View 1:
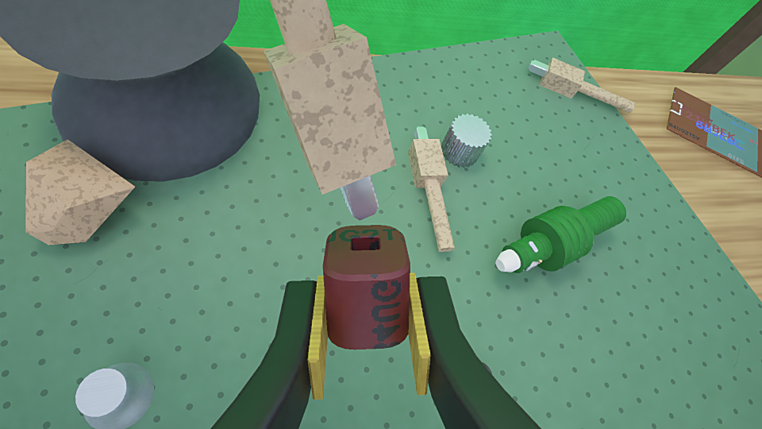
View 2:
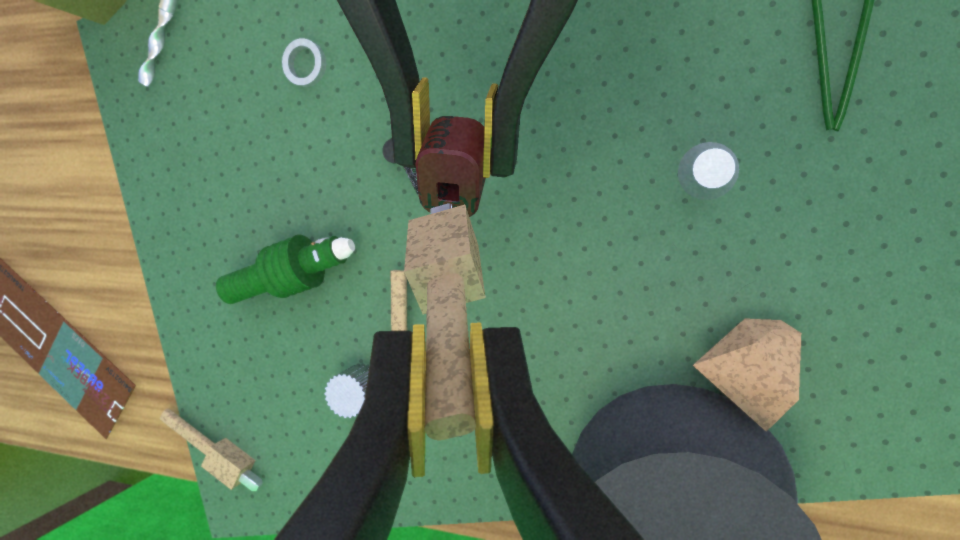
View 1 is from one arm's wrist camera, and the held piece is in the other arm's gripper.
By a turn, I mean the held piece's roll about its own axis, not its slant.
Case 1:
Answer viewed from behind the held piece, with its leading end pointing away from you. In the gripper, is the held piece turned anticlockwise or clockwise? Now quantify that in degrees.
anticlockwise, 16°
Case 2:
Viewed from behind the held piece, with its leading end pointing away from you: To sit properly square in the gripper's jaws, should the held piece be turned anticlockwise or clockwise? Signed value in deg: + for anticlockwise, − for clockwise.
-16
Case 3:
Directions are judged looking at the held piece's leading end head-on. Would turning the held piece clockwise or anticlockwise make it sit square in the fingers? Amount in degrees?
anticlockwise, 16°
